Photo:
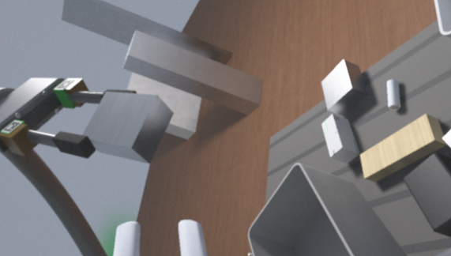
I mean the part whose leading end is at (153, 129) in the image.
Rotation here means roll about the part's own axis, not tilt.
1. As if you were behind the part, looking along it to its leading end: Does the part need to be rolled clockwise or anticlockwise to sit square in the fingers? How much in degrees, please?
Anticlockwise, 20°
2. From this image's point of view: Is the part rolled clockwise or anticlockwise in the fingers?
Anticlockwise
